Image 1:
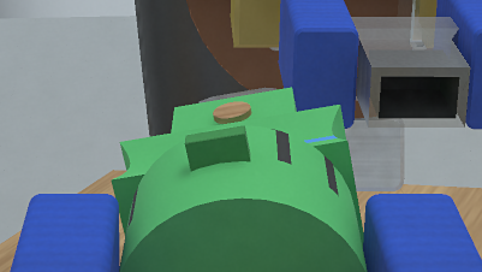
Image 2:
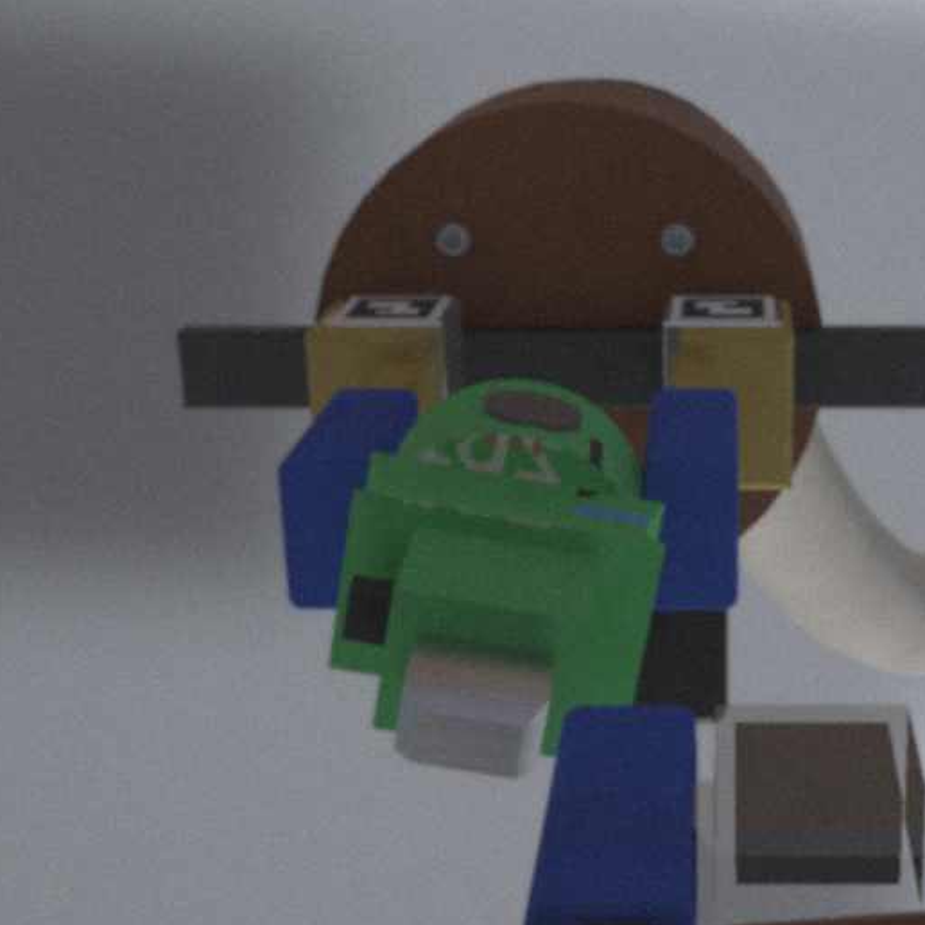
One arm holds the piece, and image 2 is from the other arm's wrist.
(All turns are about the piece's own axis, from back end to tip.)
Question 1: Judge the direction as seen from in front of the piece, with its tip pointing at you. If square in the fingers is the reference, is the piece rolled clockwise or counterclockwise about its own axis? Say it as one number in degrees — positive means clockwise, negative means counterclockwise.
12
